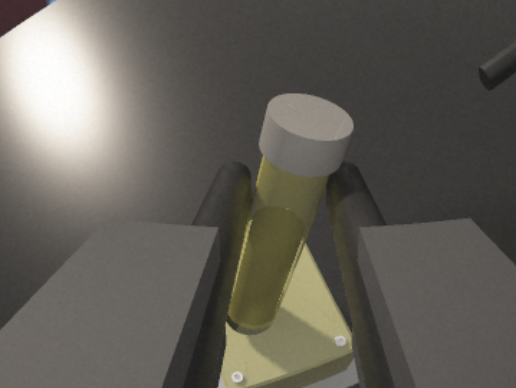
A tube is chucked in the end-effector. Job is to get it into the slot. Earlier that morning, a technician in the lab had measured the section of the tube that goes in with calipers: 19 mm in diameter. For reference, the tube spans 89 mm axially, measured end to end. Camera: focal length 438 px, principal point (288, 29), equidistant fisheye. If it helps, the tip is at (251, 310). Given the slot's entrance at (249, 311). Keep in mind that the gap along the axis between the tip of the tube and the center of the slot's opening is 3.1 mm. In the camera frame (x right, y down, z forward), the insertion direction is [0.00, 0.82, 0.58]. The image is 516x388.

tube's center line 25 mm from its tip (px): (263, 271)
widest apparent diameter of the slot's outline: 51 px
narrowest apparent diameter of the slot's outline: 46 px
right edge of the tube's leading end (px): (273, 308)
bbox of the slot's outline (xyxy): [224, 289, 275, 335]
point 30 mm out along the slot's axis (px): (243, 284)
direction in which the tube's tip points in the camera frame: [-0.22, 0.92, 0.32]
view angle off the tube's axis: 35 degrees
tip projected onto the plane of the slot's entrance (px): (252, 312)
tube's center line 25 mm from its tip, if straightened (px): (246, 287)
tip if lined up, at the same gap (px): (249, 309)

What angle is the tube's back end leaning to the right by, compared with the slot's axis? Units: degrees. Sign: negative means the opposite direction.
16

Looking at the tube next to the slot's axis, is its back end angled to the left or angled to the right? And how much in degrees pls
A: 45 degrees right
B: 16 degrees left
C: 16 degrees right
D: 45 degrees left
C

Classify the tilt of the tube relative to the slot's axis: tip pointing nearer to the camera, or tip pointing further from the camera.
nearer

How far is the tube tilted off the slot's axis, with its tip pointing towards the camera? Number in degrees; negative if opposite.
12
